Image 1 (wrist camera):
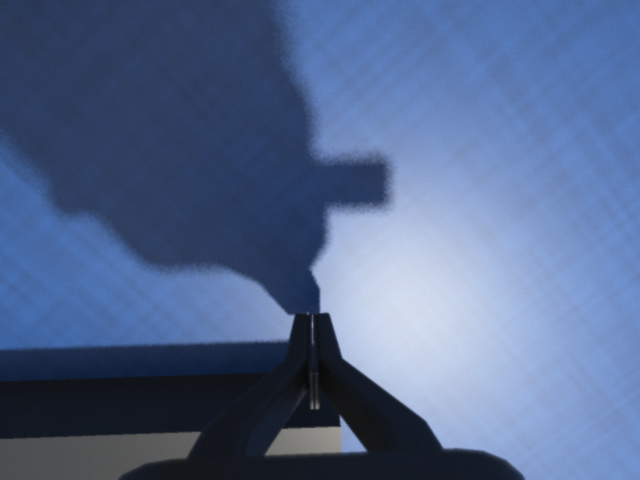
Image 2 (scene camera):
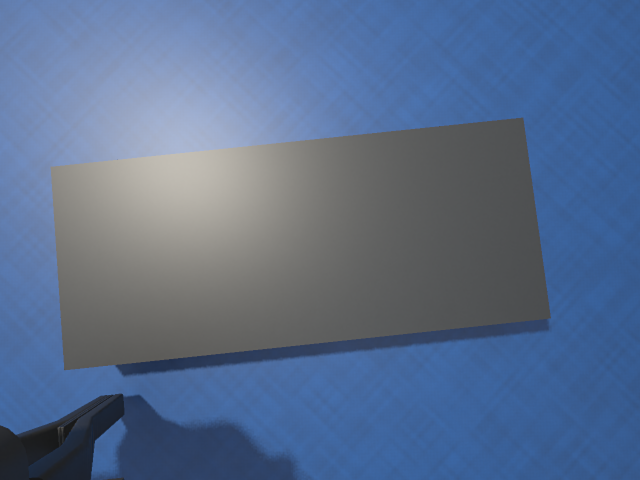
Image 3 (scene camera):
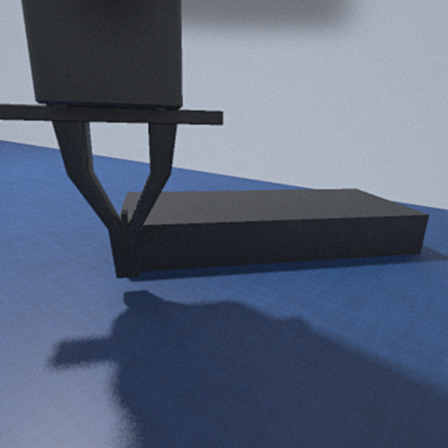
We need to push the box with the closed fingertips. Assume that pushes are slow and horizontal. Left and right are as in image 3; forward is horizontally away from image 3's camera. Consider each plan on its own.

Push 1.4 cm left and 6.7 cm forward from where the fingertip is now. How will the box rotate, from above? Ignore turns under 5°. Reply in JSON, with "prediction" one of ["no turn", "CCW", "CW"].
{"prediction": "CW"}

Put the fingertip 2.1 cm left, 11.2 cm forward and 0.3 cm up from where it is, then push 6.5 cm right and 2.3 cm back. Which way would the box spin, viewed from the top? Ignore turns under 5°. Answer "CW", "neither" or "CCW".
CCW

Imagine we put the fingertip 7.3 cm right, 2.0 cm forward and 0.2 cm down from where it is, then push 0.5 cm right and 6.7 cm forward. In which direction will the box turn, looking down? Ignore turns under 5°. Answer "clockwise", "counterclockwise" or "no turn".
no turn

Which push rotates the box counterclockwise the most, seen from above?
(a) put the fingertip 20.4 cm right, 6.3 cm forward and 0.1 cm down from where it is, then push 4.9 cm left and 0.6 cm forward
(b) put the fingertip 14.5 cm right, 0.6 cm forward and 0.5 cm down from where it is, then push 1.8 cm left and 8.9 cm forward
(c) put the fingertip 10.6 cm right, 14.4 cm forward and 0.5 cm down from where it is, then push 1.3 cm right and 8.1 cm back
(b)

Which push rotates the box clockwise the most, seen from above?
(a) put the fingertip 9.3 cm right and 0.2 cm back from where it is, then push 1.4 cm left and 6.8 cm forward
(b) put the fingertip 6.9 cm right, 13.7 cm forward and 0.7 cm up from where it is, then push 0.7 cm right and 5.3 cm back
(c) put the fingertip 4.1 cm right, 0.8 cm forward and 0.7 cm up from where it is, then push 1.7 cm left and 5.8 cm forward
(c)

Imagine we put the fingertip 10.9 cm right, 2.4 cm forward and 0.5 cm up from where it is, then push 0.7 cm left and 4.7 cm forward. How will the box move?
It slides, and turns counterclockwise by about 15° (seen from above).

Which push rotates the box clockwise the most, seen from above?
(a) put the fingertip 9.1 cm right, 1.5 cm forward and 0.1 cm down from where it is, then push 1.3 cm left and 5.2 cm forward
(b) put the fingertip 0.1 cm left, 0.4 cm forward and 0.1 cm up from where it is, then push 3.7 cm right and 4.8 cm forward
(b)

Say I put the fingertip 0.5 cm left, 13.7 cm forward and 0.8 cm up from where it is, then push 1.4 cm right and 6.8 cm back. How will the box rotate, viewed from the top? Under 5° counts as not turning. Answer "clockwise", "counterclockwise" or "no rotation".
counterclockwise

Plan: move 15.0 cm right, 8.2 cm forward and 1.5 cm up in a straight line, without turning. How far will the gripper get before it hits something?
About 5.7 cm

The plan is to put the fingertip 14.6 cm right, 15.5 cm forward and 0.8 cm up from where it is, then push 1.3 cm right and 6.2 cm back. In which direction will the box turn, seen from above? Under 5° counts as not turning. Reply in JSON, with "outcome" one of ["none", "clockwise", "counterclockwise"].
{"outcome": "clockwise"}
